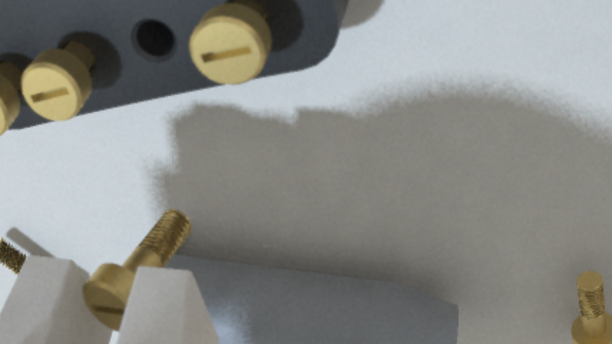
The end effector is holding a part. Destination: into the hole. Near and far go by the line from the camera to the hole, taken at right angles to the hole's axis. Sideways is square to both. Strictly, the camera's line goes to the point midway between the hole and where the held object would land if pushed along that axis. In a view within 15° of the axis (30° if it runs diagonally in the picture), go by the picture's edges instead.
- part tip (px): [178, 221]
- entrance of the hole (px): [153, 41]
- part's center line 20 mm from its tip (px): [118, 298]
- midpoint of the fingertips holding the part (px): [124, 299]
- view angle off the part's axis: 52 degrees
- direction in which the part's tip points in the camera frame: [0.23, -0.59, 0.77]
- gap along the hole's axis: 9.5 mm
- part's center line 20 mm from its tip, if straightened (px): [145, 308]
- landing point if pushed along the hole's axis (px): [193, 186]
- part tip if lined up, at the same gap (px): [132, 72]
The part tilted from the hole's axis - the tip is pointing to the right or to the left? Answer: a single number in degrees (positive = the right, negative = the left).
13
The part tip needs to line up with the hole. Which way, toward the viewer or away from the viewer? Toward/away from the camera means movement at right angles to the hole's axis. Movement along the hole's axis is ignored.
toward
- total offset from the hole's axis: 30.9 mm
